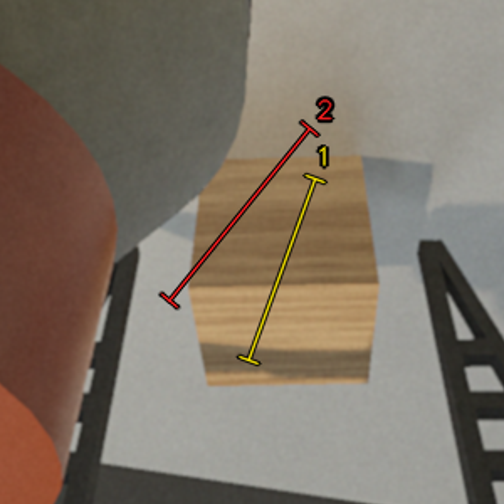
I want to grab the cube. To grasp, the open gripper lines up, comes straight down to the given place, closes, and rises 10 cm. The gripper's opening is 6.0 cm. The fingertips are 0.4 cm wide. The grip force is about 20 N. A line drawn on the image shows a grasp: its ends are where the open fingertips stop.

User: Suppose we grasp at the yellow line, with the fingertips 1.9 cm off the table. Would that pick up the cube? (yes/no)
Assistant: yes
